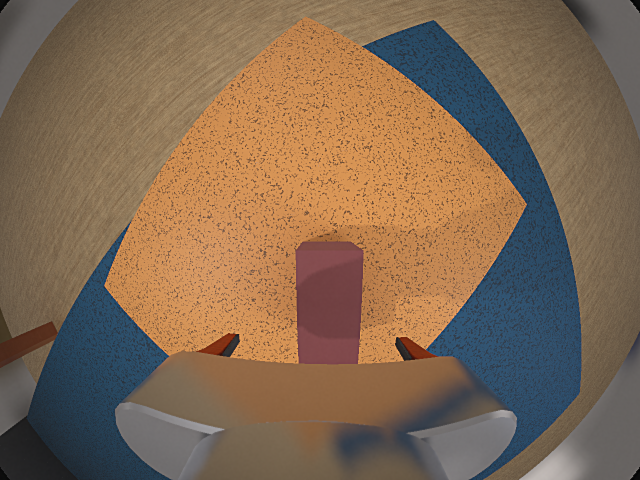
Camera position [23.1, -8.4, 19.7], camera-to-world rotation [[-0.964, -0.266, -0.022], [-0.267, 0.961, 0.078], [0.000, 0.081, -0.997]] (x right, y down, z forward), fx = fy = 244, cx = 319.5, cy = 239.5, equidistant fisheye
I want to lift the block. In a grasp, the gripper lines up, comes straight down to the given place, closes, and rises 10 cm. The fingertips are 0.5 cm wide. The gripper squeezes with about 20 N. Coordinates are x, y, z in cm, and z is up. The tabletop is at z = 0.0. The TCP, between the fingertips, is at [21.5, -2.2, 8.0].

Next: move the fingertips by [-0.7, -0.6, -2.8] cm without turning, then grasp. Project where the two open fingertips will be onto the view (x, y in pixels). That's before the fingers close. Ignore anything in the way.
[264, 314] and [395, 315]

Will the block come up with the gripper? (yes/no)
yes

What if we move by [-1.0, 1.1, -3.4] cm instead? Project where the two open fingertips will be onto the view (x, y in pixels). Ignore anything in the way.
[265, 333] and [388, 334]

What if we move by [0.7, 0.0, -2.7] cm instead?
[242, 316] and [373, 319]

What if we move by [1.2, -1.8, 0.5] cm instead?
[220, 304] and [388, 310]

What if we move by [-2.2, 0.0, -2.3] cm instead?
[283, 331] and [415, 330]
